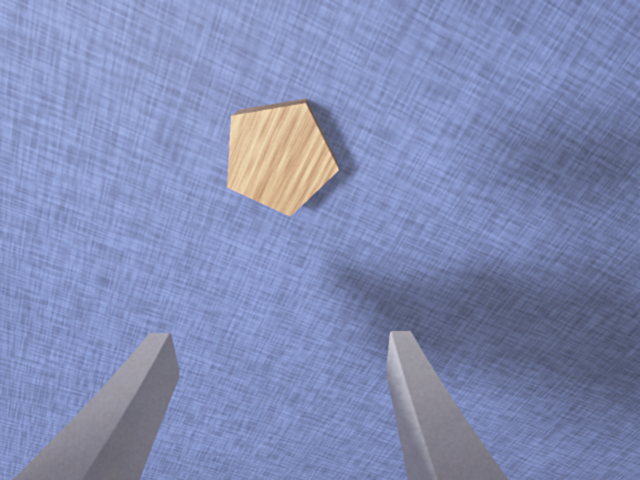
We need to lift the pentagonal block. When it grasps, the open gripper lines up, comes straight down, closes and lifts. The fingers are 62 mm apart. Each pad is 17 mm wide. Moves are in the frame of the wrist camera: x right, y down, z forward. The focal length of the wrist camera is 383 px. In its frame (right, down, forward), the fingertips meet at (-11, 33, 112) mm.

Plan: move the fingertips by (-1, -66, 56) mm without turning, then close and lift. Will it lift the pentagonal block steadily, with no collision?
Yes
